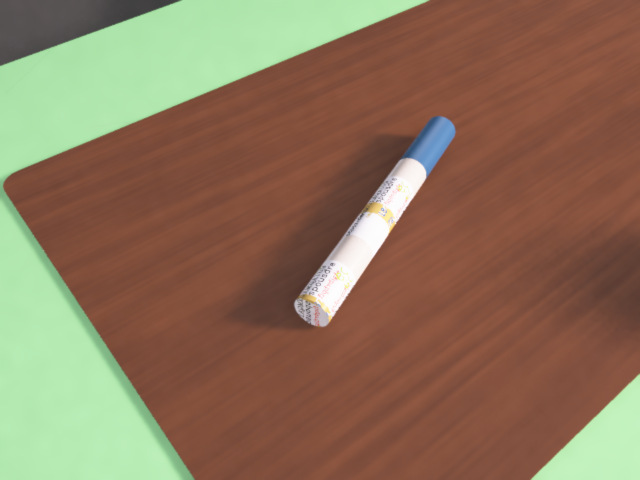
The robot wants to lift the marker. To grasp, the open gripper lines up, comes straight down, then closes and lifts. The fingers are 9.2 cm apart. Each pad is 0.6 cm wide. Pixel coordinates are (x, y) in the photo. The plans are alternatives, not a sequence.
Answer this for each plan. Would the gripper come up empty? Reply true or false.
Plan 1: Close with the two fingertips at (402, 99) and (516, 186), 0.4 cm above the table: true
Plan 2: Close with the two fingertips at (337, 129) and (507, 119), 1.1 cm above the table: true
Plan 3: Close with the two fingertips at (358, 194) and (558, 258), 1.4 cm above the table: true
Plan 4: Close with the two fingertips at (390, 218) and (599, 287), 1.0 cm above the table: true
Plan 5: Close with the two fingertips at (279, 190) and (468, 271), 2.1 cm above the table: true
